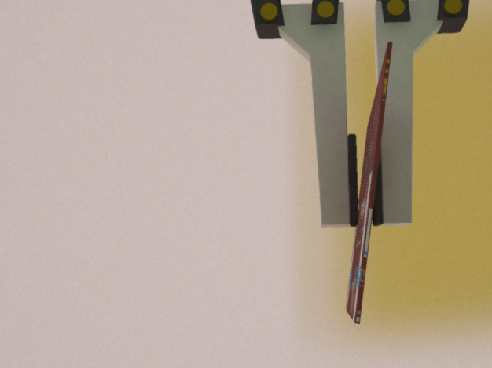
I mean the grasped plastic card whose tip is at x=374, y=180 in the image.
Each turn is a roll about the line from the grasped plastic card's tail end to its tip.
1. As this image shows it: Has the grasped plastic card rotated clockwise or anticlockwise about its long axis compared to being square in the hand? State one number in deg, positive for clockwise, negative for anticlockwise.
8
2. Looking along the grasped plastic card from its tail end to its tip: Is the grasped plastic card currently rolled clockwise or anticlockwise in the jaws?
anticlockwise
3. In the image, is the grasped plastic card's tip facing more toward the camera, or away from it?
toward
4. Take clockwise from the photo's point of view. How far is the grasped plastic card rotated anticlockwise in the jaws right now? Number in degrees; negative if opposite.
-8
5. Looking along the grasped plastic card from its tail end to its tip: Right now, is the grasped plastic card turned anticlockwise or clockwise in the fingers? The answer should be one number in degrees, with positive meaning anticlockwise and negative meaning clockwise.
8
